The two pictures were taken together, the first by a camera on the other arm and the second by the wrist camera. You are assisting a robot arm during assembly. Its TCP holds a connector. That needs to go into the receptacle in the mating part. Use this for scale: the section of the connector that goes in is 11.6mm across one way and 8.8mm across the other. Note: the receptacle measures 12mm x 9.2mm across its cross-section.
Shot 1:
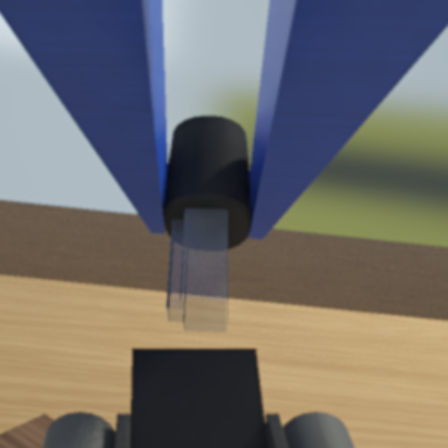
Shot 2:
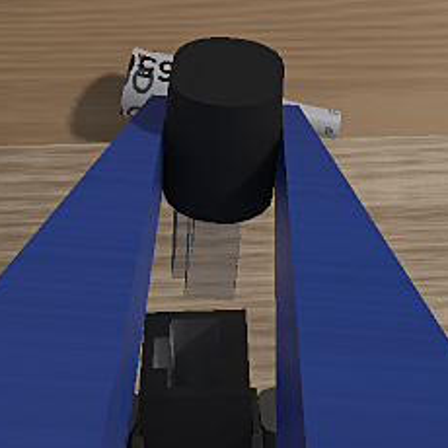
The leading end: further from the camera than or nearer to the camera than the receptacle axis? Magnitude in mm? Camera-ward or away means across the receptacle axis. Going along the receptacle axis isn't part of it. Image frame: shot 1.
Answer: 6.4 mm further
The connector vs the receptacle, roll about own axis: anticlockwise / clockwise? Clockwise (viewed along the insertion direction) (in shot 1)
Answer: clockwise
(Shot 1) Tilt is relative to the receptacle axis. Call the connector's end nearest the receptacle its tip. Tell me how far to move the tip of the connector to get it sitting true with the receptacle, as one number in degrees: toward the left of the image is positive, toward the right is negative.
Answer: -5.1°
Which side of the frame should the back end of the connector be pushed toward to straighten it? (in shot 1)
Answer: Left
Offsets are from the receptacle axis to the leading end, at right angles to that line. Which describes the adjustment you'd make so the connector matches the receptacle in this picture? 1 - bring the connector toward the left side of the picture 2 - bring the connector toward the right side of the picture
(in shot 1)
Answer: 1
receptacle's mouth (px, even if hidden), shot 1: (190, 368)
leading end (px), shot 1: (204, 317)
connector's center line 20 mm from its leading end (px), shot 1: (207, 201)
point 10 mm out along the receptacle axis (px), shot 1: (187, 293)
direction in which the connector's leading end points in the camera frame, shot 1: [-0.09, 0.74, -0.66]
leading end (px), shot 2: (212, 270)
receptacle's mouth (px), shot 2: (195, 351)
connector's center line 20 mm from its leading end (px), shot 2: (221, 152)
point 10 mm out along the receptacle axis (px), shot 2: (191, 298)
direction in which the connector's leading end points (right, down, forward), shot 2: [-0.07, 0.85, 0.52]
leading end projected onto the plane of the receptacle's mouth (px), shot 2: (214, 317)
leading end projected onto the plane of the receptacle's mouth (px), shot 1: (208, 383)
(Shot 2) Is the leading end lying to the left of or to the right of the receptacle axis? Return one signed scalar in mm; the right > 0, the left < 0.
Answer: 3.0
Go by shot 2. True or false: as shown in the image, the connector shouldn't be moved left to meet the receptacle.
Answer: False
